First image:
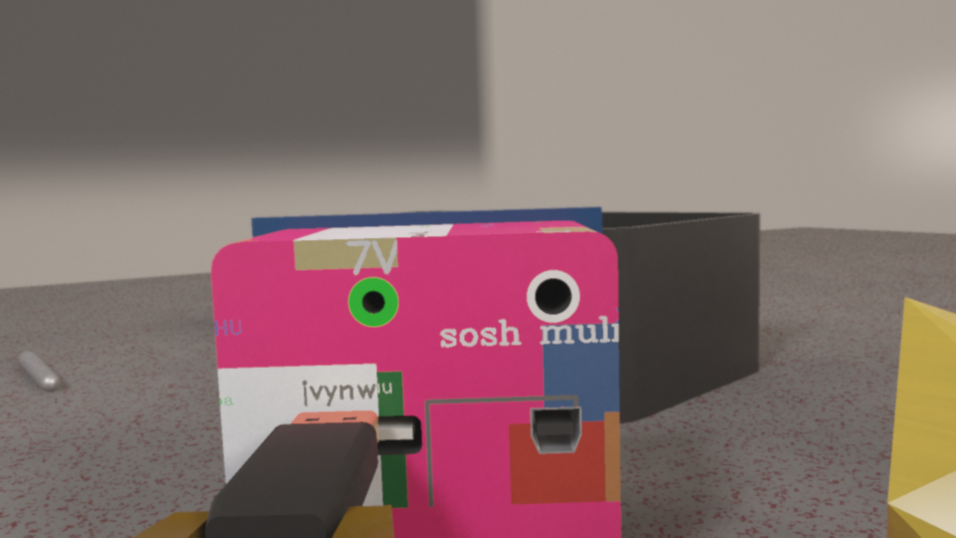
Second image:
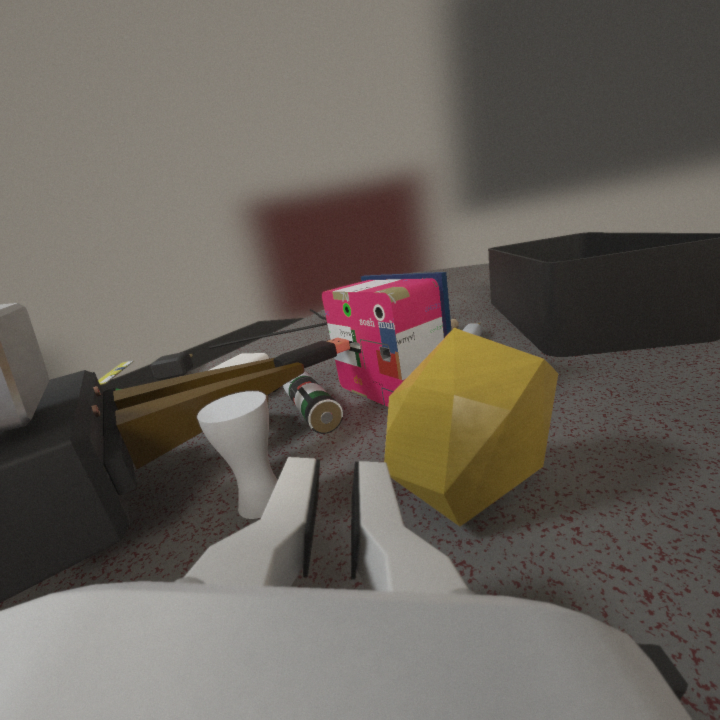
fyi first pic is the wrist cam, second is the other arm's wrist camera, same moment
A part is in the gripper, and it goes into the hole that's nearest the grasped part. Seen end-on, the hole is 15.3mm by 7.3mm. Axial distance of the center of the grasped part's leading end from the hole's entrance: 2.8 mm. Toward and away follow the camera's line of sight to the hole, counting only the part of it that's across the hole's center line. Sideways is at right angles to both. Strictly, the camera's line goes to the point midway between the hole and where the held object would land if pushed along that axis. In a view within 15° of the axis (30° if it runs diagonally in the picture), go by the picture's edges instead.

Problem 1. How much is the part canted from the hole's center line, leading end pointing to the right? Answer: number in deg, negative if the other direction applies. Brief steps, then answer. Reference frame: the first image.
Leading end at [337, 428]
30 mm back along its center line: [298, 493]
If it were straight, that would be at [299, 493]
The difference has a component of 1.6 px to the left
At about 7.15 px/mm, that's 1.6 / 7.15 = 0.2 mm
Its tail end leans asin(0.2 / 30) = 0° that way
Answer: 0
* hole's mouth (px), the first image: [379, 435]
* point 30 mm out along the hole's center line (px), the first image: [353, 501]
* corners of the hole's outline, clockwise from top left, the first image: [336, 417], [421, 414], [422, 454], [338, 456]
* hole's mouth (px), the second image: [353, 346]
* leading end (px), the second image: [343, 343]
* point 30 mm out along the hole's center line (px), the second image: [313, 361]
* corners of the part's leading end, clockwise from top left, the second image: [336, 337], [348, 339], [350, 349], [338, 346]
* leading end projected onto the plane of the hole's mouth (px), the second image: [347, 341]
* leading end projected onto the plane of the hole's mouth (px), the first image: [340, 424]
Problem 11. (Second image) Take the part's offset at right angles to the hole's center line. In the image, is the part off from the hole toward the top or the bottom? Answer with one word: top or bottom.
top
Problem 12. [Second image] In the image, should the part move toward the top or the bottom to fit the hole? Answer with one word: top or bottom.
bottom
